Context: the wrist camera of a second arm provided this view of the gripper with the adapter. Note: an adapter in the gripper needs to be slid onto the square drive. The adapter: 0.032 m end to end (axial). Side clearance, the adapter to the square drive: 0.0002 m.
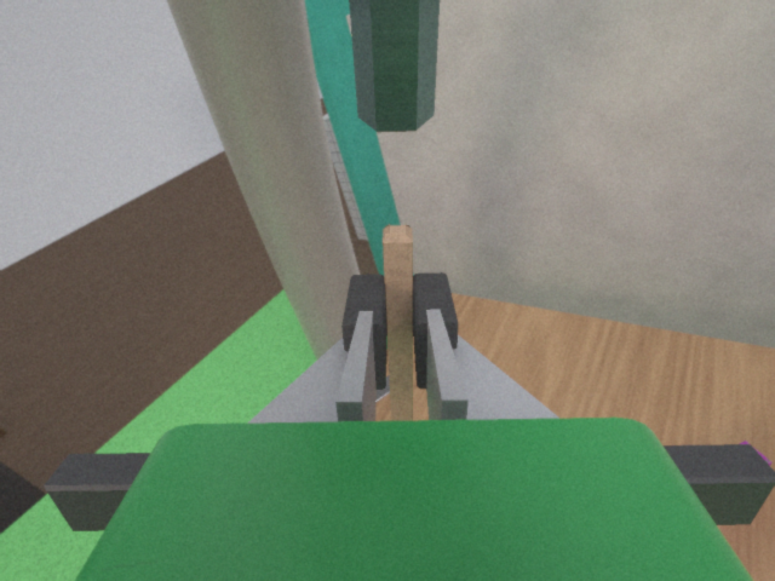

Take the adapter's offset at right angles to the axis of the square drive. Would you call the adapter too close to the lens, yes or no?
Yes

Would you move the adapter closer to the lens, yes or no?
No

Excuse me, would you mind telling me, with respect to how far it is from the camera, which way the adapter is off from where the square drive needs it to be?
Too near the camera

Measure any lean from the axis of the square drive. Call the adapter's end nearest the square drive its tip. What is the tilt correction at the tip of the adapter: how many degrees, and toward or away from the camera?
9° toward the camera
